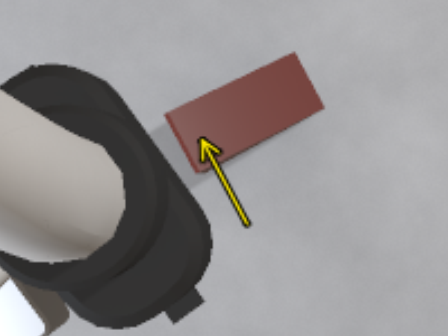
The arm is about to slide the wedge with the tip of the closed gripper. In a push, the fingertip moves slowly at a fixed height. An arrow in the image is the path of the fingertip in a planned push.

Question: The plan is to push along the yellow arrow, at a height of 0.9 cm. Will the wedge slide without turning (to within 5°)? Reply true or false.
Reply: false
